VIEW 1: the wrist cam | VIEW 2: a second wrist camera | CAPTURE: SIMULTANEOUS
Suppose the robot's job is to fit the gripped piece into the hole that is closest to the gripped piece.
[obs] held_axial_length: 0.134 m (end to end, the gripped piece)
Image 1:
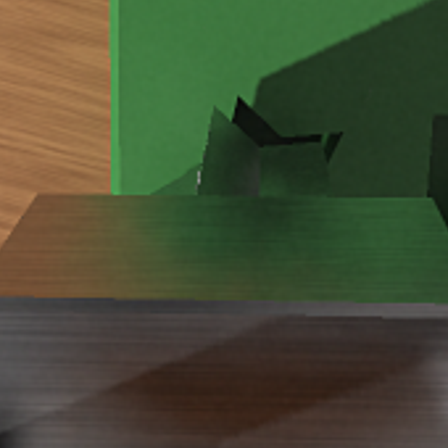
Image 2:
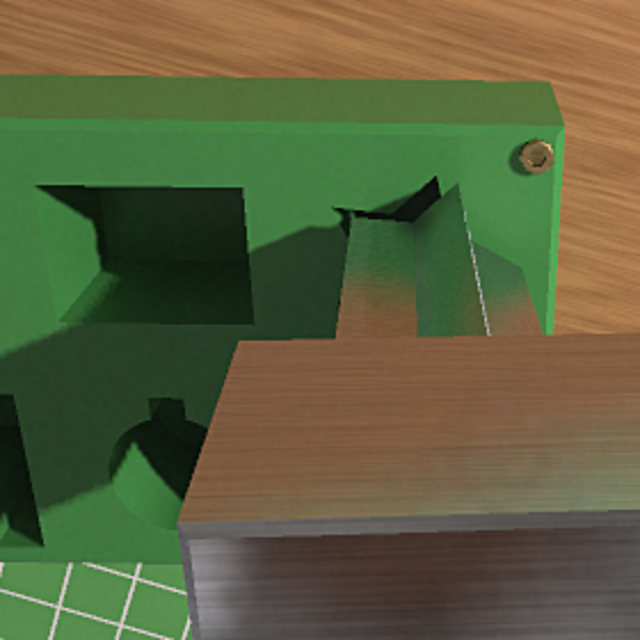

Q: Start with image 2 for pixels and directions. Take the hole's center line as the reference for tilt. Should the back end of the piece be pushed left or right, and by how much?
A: Left, 3°

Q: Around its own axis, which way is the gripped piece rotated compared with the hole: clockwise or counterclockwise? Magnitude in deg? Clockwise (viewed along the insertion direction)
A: 1° counterclockwise

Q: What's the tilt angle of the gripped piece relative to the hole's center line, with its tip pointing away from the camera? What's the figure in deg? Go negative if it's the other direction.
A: +2

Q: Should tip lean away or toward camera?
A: toward
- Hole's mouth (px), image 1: (264, 186)
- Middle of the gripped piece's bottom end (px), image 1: (243, 196)
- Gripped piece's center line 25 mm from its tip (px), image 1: (240, 230)
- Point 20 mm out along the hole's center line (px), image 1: (270, 208)
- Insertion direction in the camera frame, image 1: [0.00, -0.33, 0.94]
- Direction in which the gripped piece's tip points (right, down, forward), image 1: [0.05, -0.36, 0.93]
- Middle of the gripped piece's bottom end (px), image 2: (429, 269)
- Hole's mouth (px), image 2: (408, 260)
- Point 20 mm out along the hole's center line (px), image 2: (403, 297)
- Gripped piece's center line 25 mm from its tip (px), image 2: (433, 314)
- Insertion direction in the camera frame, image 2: [0.00, -0.47, 0.88]
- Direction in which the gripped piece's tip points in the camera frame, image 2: [-0.05, -0.44, 0.89]
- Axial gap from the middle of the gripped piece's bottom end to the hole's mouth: 7 mm
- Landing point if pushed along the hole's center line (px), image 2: (430, 258)
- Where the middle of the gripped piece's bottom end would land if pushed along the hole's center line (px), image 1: (241, 189)
